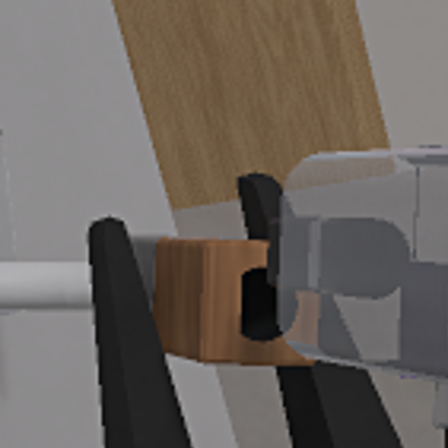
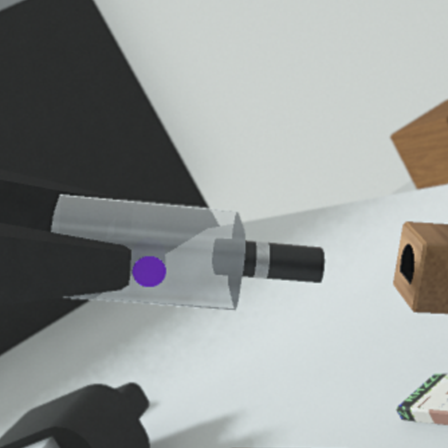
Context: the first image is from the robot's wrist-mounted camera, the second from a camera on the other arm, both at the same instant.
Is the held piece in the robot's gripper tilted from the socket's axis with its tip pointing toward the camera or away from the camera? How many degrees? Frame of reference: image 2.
0 deg

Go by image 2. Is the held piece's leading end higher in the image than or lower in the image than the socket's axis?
Lower

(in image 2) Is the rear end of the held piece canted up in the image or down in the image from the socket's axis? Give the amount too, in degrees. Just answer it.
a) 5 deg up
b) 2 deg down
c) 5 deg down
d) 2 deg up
d

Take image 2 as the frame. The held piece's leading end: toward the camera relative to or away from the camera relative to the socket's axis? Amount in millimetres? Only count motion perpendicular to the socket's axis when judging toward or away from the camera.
Away, 5.0 mm
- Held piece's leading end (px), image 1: (286, 252)
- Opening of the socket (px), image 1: (262, 304)
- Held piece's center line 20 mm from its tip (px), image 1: (408, 261)
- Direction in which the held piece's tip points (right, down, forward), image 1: [-0.25, 0.00, 0.97]
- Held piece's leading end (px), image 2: (320, 266)
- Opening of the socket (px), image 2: (407, 265)
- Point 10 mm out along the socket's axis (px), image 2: (335, 261)
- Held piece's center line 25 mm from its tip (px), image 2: (139, 251)
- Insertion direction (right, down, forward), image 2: [0.99, 0.06, 0.14]
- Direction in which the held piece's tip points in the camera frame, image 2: [0.98, 0.09, 0.15]
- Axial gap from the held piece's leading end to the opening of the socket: 10.8 mm
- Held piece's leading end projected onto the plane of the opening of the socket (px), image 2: (395, 271)
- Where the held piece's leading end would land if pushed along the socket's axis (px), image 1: (235, 248)

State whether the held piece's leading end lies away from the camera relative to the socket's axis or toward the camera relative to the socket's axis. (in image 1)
Toward

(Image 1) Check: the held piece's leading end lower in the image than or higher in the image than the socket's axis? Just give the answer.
Higher

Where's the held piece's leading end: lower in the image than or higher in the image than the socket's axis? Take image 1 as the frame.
Higher
